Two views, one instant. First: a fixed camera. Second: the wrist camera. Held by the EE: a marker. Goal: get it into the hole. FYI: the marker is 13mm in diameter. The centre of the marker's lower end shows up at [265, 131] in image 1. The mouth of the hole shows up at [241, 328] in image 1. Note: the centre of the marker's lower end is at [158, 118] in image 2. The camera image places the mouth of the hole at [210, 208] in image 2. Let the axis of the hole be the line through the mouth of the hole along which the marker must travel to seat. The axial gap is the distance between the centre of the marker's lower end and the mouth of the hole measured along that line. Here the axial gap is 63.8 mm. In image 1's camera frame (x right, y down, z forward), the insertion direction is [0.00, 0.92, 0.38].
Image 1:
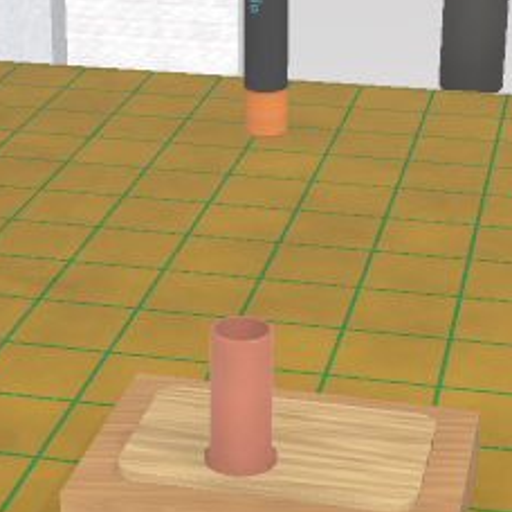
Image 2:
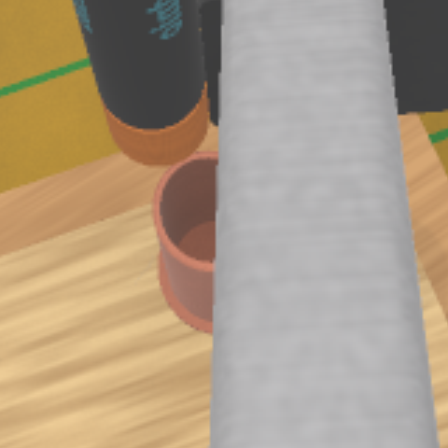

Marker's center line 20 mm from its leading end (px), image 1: [265, 67]
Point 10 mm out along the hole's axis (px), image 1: [242, 299]
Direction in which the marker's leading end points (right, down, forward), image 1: [0.01, 0.91, 0.41]
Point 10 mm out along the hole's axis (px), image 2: [208, 192]
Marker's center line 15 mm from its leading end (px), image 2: [150, 73]
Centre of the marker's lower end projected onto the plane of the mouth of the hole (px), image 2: [183, 240]
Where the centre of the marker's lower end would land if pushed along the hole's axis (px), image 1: [262, 326]

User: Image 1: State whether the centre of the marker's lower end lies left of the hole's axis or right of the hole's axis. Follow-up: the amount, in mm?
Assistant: 6.6 mm right

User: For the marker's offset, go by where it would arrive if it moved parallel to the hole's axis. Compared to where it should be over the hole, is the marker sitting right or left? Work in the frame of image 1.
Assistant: right

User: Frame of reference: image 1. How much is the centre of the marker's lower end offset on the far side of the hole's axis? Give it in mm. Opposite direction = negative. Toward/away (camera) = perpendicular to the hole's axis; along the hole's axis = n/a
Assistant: +2.0

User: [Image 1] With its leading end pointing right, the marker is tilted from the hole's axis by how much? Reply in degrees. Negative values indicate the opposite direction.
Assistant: +1
